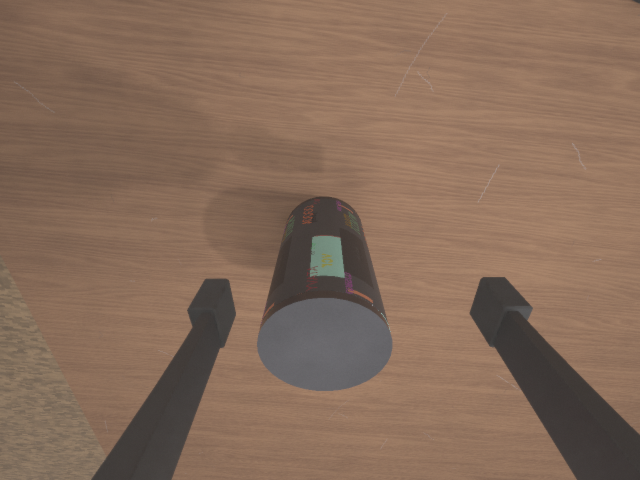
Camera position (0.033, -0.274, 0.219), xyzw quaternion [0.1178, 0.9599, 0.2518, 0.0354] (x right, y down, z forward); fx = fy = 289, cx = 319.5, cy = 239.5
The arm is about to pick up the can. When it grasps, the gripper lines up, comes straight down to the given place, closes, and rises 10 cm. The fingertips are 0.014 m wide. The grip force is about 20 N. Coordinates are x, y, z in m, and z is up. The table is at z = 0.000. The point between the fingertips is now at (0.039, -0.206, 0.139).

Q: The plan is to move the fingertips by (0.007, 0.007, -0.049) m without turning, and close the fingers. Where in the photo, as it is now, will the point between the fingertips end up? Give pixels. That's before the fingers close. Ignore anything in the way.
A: (332, 246)

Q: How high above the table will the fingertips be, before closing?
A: 0.090 m

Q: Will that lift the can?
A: No

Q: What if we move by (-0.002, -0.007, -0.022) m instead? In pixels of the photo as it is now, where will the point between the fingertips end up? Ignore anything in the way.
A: (350, 246)

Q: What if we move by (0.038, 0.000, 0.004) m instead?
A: (248, 323)

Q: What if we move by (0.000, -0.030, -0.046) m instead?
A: (330, 177)

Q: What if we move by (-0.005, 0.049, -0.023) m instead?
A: (376, 337)
